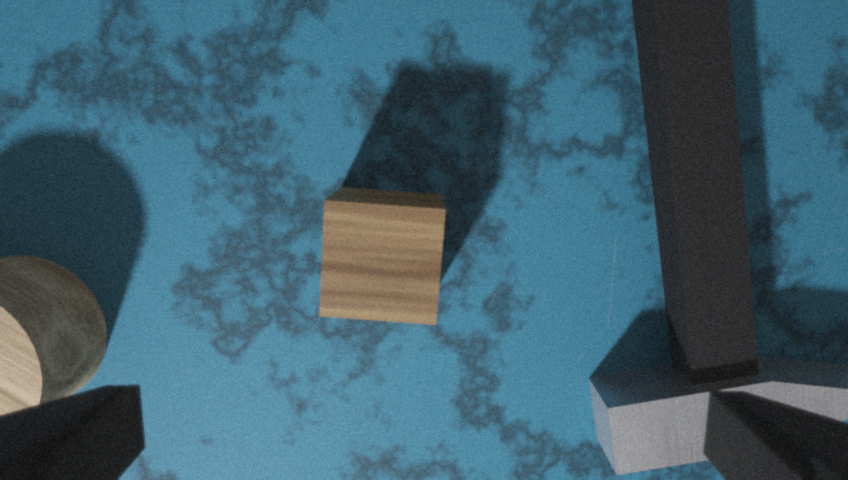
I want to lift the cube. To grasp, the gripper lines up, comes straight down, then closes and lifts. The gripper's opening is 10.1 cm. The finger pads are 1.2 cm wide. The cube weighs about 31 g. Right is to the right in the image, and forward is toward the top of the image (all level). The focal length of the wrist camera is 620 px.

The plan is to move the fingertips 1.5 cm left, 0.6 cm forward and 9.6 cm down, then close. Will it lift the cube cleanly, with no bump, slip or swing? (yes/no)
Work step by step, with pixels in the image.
Open fingertips: [226, 261] and [531, 263]
Their height above the table: 2.6 cm
Way in: clear.
The fingers overlap it by 1.1 cm from their tips.
Width at the pads: 3.7 cm
Once gripped, the pads press on it head-on.
Weight: about 31 g
Center of mass: [385, 251], 0.2 cm horizontally from the middle of where it's gripped
The pads can hold that.
Answer: yes

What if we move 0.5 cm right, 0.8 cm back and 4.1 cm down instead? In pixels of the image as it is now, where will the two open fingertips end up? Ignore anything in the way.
[241, 368] and [649, 372]

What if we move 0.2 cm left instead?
[131, 416] and [692, 421]
